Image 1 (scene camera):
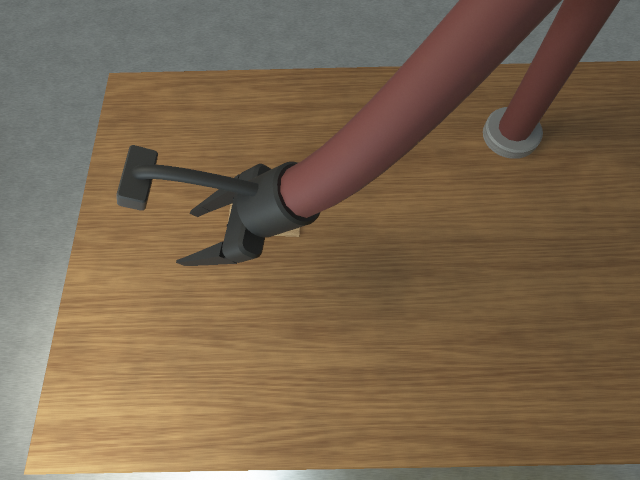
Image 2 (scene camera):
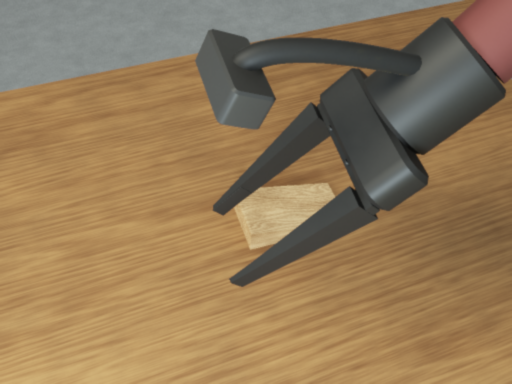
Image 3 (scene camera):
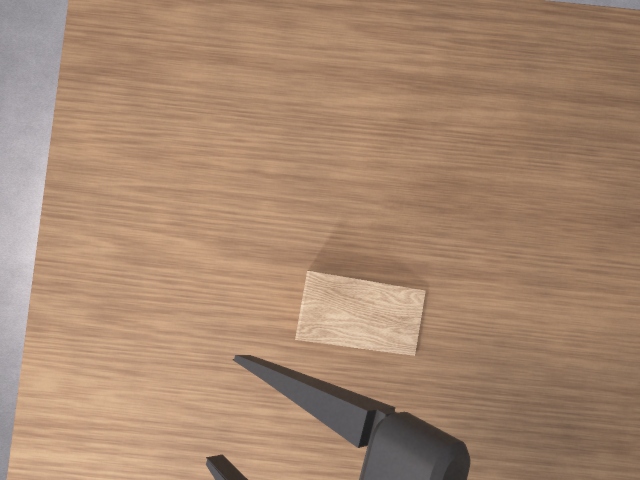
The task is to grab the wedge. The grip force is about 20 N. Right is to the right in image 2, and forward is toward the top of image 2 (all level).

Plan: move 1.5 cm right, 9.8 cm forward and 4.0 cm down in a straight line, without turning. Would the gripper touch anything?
No.
